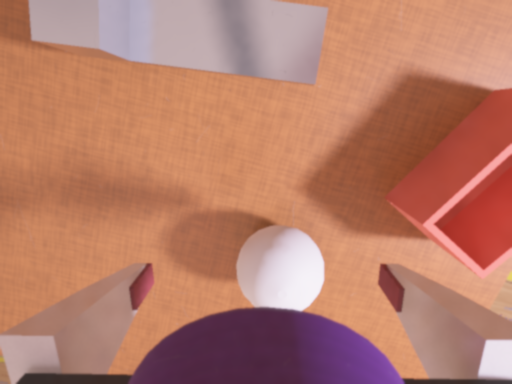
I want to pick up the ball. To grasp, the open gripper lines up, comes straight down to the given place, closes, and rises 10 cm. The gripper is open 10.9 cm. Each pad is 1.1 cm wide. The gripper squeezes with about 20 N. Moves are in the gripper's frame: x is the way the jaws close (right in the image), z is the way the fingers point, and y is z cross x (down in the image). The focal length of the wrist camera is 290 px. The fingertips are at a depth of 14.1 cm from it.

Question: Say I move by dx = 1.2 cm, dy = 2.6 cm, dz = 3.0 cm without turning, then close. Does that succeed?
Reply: No
